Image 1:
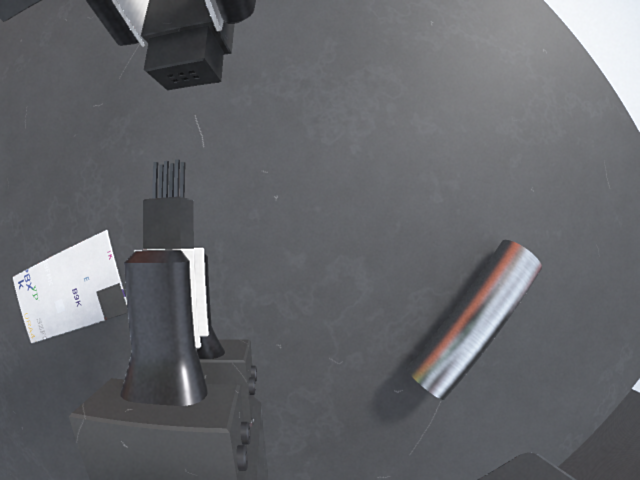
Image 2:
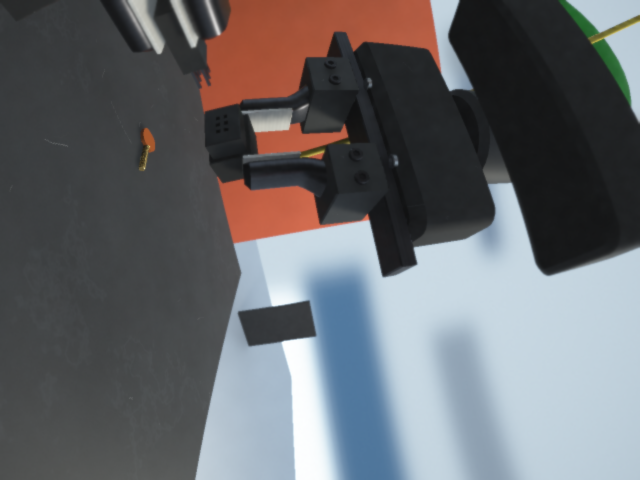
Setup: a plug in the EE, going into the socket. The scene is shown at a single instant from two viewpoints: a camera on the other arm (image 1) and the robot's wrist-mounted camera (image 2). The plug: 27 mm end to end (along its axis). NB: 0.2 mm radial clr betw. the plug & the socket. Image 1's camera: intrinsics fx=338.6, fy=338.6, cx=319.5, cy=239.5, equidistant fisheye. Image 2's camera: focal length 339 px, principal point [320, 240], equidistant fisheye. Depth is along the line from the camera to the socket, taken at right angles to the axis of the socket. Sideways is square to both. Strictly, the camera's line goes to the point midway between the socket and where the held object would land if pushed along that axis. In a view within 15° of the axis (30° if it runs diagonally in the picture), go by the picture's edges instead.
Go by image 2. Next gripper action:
Move the plug 1 mm left and 1 mm closer to the camera. Then slide it straight in.
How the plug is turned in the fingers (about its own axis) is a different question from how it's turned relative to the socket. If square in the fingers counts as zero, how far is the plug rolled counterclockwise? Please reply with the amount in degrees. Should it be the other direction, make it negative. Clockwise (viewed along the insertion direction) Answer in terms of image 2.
11
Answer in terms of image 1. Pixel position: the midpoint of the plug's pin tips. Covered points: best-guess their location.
[169, 162]
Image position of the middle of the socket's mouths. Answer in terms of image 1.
[183, 76]
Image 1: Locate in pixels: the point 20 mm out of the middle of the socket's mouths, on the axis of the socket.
[176, 164]
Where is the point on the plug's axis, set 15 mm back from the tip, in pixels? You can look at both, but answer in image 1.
[168, 236]
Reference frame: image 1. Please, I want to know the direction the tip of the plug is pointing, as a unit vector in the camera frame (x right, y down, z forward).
[-0.02, -1.00, -0.01]
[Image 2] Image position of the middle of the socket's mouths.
[221, 123]
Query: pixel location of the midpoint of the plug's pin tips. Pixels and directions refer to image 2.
[204, 79]
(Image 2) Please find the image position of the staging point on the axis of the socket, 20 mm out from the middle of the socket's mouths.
[201, 82]
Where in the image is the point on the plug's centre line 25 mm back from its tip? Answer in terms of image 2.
[171, 8]
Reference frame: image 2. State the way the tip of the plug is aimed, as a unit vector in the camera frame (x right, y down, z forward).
[0.03, 0.25, 0.97]
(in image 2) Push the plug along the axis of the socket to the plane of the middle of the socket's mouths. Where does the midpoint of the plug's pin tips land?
[224, 120]
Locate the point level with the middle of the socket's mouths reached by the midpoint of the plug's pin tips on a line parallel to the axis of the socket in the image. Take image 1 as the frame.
[176, 76]
